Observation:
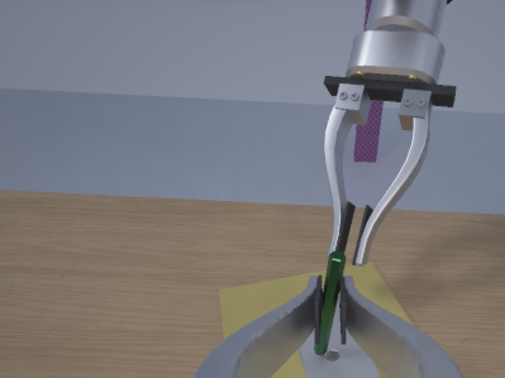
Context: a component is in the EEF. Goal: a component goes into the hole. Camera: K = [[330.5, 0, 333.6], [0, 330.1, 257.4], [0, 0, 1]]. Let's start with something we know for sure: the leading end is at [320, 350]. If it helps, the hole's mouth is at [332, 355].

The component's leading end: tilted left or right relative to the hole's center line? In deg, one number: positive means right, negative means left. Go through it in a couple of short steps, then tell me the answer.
Leading end at [320, 350]
50 mm back along its center line: [330, 294]
If it were straight, that would be at [321, 290]
The difference has a component of 9.2 px right
At about 1.99 px/mm, that's 9.2 / 1.99 = 4.6 mm
Its tail end leans asin(4.6 / 50) = 5° that way, so its leading end points left
Answer: -5

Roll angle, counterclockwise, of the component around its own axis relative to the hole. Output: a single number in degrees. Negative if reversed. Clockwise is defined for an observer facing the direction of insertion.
0

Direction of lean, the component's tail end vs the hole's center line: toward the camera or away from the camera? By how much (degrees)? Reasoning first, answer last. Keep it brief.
If it were straight, the component would be seen about 36° from end-on
It's seen about 34° from end-on
Its tail end leans 36 - 34 = 2° toward the camera, so its leading end points away from the camera
Answer: 2 deg toward

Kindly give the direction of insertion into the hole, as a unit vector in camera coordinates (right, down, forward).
[-0.04, 0.78, 0.62]

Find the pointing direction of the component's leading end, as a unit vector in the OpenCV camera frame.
[-0.13, 0.75, 0.65]

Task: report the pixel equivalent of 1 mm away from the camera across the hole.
1.4

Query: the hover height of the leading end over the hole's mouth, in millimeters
3.3

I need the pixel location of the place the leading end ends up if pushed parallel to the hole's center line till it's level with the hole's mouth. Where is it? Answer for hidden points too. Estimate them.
[320, 354]

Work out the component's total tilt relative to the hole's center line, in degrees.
6
